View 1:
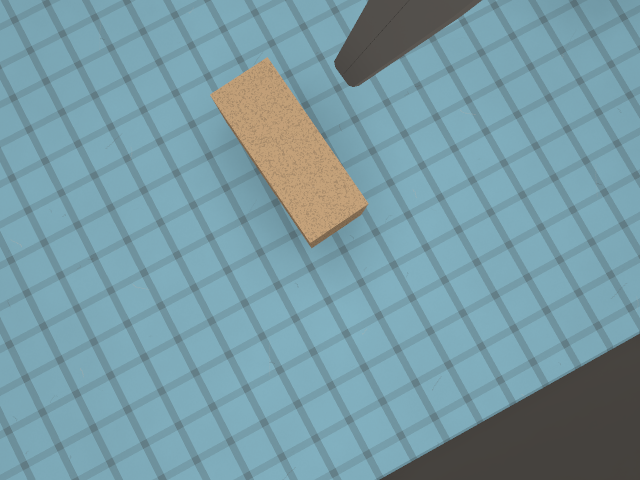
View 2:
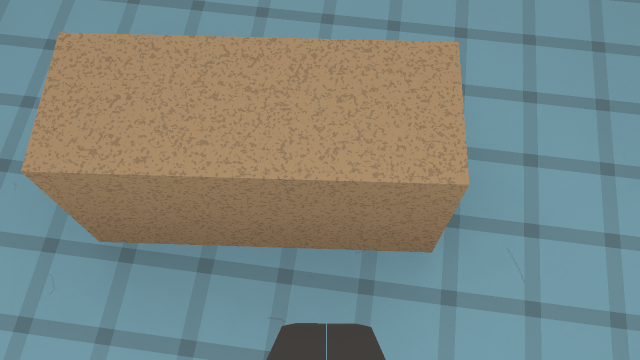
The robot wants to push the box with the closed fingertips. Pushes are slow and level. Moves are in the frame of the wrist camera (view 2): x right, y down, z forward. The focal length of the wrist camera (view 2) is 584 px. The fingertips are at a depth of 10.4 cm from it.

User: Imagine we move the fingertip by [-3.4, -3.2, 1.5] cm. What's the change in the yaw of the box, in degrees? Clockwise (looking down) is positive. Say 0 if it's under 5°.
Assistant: 12
